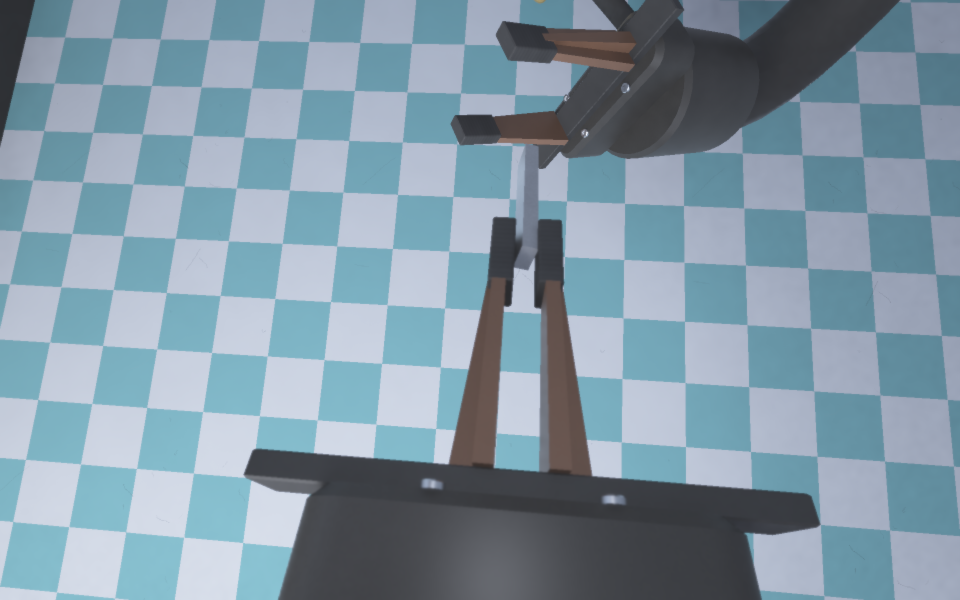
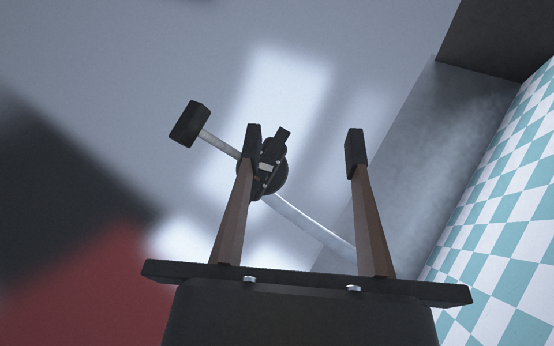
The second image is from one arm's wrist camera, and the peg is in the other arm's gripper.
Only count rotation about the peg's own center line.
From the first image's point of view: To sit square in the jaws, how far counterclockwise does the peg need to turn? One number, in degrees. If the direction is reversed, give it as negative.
13
